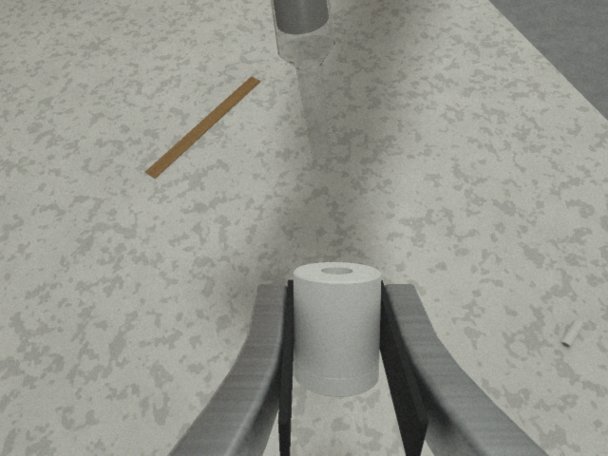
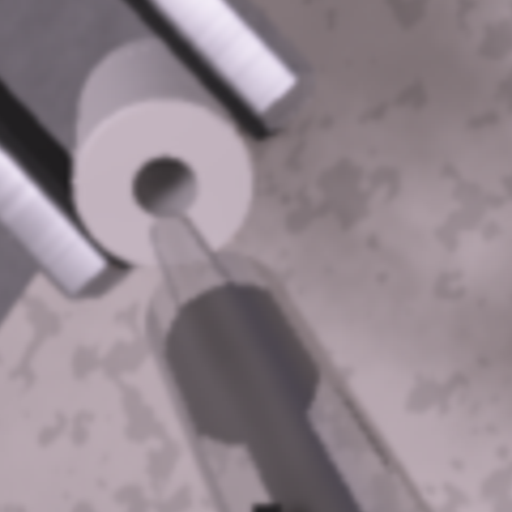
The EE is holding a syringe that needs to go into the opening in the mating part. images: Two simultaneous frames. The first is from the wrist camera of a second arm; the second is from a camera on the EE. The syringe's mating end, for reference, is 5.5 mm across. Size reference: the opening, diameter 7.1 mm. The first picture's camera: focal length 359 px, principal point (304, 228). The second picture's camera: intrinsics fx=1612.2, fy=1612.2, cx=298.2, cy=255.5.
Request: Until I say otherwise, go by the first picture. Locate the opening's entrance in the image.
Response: (336, 270)

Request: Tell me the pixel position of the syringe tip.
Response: (322, 158)

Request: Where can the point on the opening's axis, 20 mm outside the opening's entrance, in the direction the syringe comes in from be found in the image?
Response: (337, 179)

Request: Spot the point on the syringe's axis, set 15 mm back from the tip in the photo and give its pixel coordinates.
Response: (311, 84)

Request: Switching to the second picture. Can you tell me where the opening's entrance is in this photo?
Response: (165, 187)

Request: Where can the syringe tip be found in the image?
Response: (173, 234)

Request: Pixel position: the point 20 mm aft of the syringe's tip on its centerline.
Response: (214, 313)

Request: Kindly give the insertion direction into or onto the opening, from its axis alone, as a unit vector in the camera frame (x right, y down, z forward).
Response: [-0.10, -0.40, 0.91]

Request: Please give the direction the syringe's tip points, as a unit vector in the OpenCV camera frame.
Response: [-0.24, -0.33, 0.92]

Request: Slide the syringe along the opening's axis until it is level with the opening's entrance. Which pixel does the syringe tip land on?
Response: (166, 144)

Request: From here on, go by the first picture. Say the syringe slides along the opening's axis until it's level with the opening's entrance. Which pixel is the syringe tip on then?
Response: (321, 274)

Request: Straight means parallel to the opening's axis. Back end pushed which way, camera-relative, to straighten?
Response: Toward the camera.

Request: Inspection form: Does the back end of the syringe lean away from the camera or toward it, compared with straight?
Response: The back end leans 2° away from the camera.

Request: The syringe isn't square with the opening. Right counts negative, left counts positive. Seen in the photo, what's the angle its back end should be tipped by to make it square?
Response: -9°

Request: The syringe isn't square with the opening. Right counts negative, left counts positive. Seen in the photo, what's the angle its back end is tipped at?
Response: 9°

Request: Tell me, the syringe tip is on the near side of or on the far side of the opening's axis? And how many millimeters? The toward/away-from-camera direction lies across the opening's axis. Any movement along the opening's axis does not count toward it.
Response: 3.6 mm to the near side

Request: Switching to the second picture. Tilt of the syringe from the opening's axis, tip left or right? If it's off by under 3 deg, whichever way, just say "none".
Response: left

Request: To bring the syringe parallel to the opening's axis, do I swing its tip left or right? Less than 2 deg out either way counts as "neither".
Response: right

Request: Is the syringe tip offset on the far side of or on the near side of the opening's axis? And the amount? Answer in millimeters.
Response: 4.8 mm to the near side

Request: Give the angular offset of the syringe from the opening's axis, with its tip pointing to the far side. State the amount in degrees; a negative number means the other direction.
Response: +4

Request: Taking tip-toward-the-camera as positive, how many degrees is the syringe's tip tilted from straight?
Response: -4 degrees
